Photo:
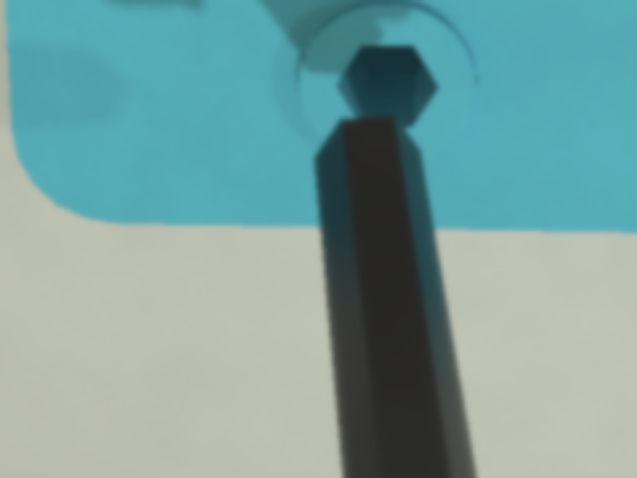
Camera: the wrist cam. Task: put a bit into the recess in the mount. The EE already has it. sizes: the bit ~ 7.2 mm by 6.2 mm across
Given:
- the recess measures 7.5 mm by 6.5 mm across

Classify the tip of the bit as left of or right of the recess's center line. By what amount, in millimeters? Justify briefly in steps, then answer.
Leading end at [366, 149], recess at [387, 86]
Gap along the axis ≈ 9.4 mm
Pushed straight in, it lands at [373, 85]
Its miss has a component of 13.4 px left
Scale that way ≈ 13.85 px/mm
Offset = 13.4 / 13.85 = 1.0 mm
Answer: left, 1.0 mm
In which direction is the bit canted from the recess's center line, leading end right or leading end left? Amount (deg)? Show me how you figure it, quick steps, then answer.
Leading end at [366, 149]
20 mm back along its center line: [396, 378]
If it were straight, that would be at [347, 324]
The difference has a component of 55.0 px right
At about 17.61 px/mm, that's 55.0 / 17.61 = 3.1 mm
Its back end leans asin(3.1 / 20) = 9° that way, so its leading end points left
Answer: left, 9 deg
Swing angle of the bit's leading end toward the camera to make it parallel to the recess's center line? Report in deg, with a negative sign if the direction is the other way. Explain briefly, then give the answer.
If it were straight, the bit would be seen about 29° from end-on
It's seen about 40° from end-on
Its back end leans 40 - 29 = 11° away from the camera, so its leading end points toward the camera
Answer: -11
